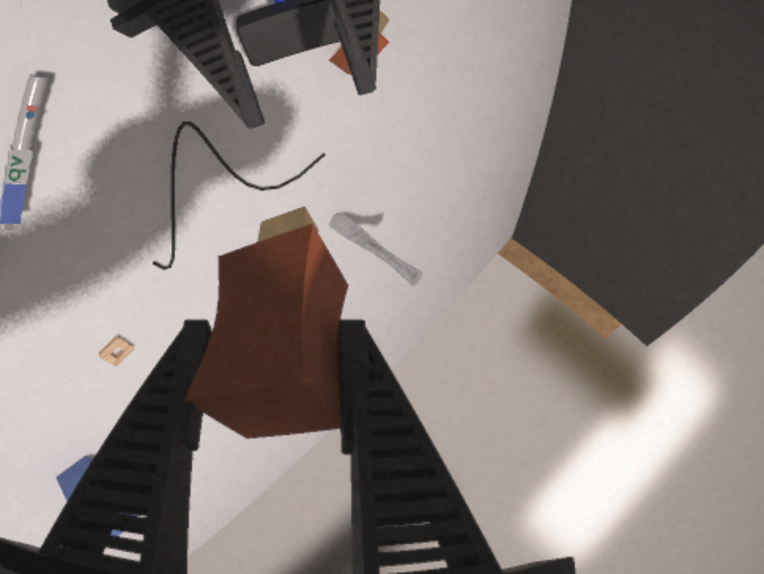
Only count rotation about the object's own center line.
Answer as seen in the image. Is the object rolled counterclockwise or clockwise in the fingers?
Counterclockwise

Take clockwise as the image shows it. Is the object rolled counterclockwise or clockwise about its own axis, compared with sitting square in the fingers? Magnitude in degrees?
Counterclockwise, 25°

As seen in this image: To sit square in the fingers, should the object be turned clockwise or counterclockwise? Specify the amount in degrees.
Clockwise, 25°

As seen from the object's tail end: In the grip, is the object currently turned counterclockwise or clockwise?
Counterclockwise
